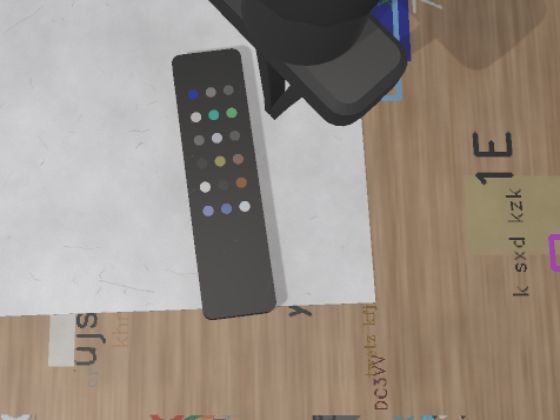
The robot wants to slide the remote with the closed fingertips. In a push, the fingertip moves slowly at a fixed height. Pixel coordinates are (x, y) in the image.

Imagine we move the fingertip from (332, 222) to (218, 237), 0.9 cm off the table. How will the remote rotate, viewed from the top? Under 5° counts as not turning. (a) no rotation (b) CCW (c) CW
c
